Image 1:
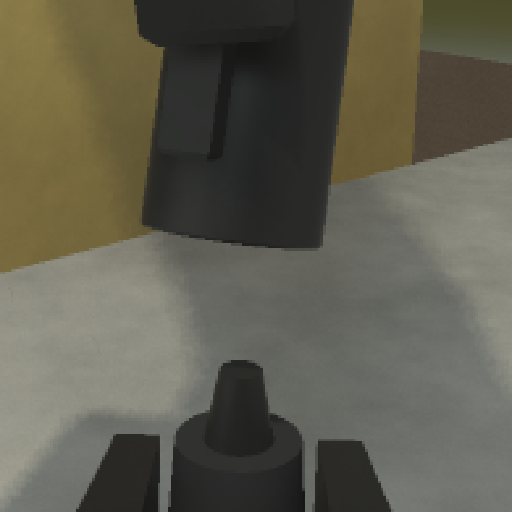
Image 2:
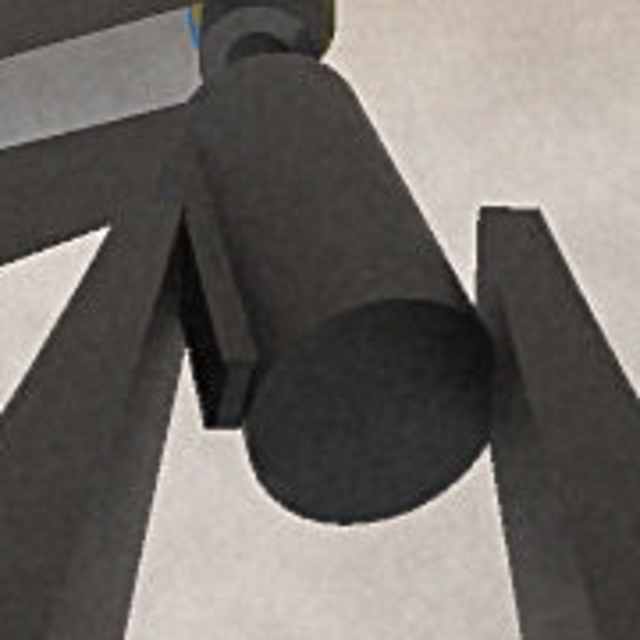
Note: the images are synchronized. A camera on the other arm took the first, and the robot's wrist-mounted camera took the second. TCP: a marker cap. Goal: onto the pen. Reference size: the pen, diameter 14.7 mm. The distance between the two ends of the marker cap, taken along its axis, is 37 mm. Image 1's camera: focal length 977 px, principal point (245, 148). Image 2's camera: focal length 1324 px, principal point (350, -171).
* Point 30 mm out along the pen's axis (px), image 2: (239, 257)
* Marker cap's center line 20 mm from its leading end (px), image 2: (319, 267)
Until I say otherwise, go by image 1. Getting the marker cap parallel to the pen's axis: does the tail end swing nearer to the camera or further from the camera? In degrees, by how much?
13° nearer
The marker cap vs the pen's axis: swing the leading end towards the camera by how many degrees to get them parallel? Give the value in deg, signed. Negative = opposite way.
-13
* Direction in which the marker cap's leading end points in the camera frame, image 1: [-0.13, 0.99, -0.01]
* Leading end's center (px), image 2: (268, 140)
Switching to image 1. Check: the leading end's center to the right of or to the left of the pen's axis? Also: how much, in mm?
1 mm left
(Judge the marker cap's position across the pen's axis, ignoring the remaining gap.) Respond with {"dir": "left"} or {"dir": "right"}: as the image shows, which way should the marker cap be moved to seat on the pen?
{"dir": "right"}
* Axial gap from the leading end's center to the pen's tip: 14 mm
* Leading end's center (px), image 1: (231, 235)
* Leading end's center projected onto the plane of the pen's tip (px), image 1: (227, 359)
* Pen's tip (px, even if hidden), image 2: (255, 94)
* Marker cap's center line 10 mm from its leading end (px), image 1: (243, 137)
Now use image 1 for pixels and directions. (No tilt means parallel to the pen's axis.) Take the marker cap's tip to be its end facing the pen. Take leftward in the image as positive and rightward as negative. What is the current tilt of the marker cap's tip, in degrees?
6°
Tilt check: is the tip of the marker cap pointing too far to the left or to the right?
left
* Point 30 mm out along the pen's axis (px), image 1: (249, 78)
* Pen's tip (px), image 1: (240, 369)
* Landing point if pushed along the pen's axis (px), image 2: (272, 77)
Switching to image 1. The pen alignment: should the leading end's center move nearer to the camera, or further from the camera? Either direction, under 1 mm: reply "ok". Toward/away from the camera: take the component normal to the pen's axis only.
Nearer
